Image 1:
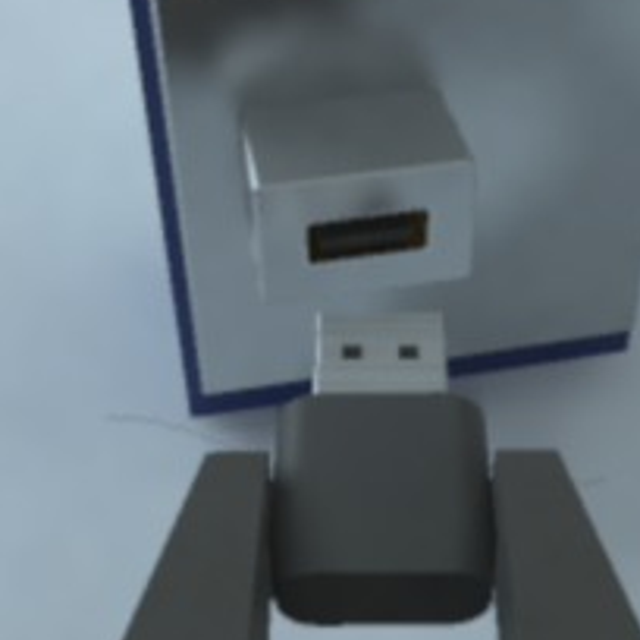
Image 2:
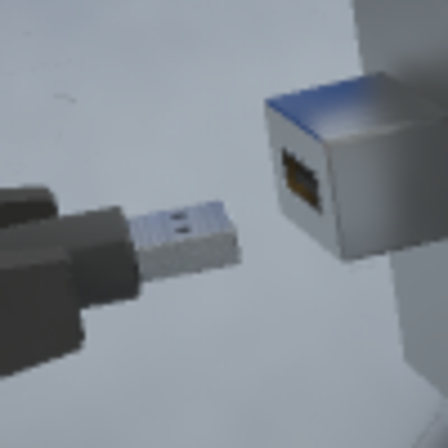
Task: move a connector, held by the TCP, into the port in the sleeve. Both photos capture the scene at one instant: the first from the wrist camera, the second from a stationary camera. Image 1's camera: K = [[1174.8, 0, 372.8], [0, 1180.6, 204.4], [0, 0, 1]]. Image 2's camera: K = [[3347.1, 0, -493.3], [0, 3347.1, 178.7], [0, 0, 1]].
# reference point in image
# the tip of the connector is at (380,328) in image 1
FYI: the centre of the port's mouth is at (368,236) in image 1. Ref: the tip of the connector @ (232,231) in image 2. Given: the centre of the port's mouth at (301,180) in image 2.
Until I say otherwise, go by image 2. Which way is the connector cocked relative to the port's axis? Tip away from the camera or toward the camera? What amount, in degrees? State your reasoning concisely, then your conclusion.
If it were straight, the connector would be seen about 76° from end-on
It's seen about 87° from end-on
Its back end leans 87 - 76 = 11° away from the camera, so its tip points toward the camera
Answer: Toward, 11°

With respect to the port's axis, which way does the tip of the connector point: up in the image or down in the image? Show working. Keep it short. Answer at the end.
Tip at (232,231)
10 mm back along its center line: (148,247)
If it were straight, that would be at (151,250)
The difference has a component of 3.7 px up in the image
At about 8.43 px/mm, that's 3.7 / 8.43 = 0.4 mm
Its back end leans asin(0.4 / 10) = 2° that way, so its tip points down in the image
Answer: Down

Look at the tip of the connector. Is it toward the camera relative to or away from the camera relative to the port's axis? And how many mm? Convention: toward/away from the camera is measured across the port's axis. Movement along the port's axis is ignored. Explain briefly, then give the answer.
Image 2: tip at (232,231), port at (301,180)
Image 1: tip at (380,328), port at (368,236)
Let g be the gap along the axis, d the offset away from image 2's camera, and s the offset downward in image 2
s ≈ 4.0 mm
In image 2 it looks 9.2 mm out along the axis: 0.96 g + 0.27 d = 9.2
In image 1 it looks -1.6 mm across the axis (right is positive): -1.0 d + 0.1 s = -1.6
Solving: g = 9.0 mm, d = 2.0 mm
Answer: Away, 2.0 mm
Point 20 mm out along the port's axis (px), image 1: (412,371)
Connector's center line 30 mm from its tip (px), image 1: (383,594)
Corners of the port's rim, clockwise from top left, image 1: (305,223), (429,207), (428,248), (307,264)
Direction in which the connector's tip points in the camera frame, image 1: [0.00, -0.60, 0.80]
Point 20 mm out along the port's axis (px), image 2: (138,219)
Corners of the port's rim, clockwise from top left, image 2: (280,146), (316,173), (322,215), (287,187)
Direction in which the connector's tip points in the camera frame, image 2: [0.97, -0.19, -0.15]
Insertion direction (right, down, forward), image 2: [0.97, -0.23, 0.05]
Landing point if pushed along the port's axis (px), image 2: (305,214)
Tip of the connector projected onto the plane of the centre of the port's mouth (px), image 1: (362,271)

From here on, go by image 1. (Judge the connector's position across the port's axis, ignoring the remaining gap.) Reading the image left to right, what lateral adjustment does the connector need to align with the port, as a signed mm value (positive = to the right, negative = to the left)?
+1.6 mm
